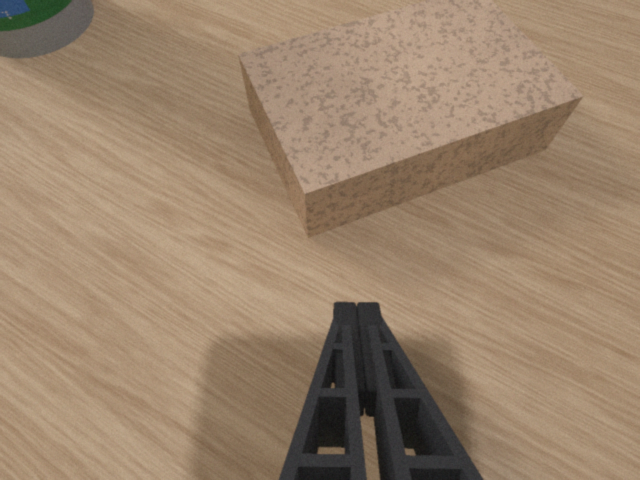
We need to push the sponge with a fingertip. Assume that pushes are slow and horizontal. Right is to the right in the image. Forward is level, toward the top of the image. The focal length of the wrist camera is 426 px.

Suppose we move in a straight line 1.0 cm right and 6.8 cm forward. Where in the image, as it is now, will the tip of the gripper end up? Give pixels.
(374, 147)

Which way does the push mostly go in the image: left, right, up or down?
up

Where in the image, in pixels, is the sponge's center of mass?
(398, 104)

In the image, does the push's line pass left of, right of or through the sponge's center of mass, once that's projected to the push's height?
Left of it

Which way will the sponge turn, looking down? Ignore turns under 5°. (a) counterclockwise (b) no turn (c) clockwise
c
